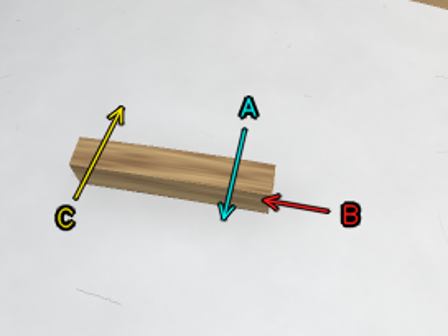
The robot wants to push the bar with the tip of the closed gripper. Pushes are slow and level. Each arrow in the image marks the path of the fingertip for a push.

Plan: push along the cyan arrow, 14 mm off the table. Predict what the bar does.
It slides, and turns clockwise by about 35° (seen from above).
